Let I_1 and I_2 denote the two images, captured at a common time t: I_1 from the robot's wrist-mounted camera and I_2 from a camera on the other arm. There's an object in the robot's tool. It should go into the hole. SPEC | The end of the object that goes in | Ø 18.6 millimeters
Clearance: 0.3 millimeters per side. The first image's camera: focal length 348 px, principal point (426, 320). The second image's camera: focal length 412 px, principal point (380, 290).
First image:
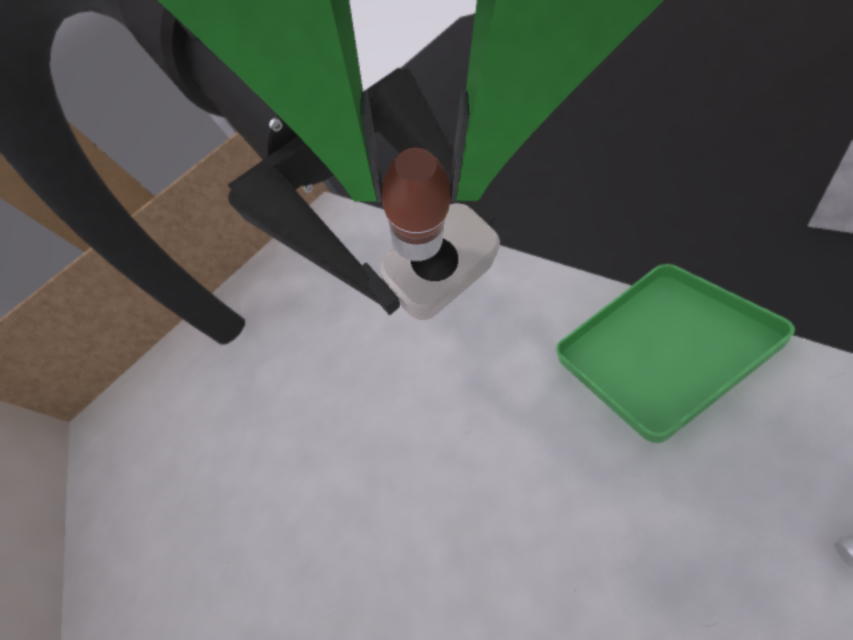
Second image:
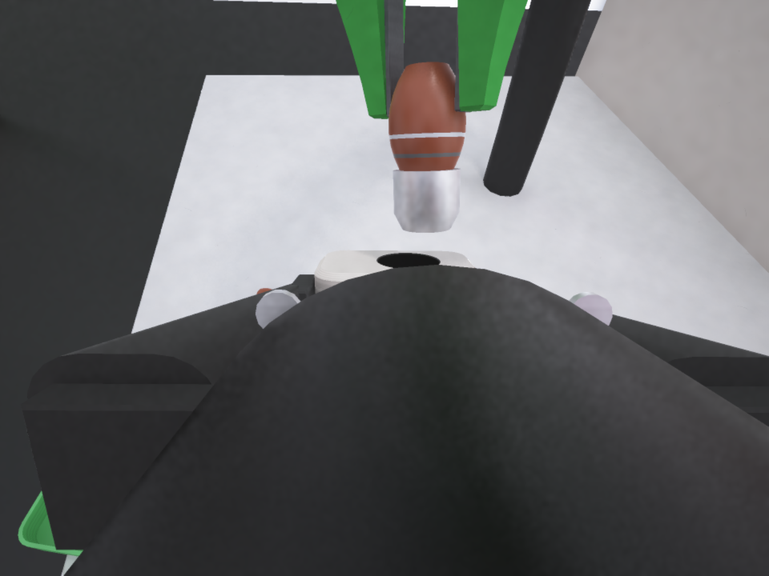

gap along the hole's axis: 11.1 mm

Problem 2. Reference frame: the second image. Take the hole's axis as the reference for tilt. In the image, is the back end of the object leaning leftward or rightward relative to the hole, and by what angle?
Leftward, 2°

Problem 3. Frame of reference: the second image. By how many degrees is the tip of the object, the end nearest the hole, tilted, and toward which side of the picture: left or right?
2° to the right
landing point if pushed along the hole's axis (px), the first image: (418, 256)
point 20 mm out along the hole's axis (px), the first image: (435, 234)
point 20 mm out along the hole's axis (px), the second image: (410, 194)
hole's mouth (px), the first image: (434, 258)
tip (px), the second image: (426, 228)
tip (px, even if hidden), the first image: (417, 244)
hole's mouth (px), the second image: (408, 260)

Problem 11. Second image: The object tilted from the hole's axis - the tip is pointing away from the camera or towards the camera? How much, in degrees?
0°

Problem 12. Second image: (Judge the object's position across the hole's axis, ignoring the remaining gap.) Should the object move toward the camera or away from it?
away
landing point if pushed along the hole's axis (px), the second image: (424, 265)

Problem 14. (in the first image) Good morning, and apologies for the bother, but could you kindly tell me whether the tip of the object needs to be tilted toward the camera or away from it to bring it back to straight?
Away

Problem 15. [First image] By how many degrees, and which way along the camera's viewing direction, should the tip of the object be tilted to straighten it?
2° away from the camera
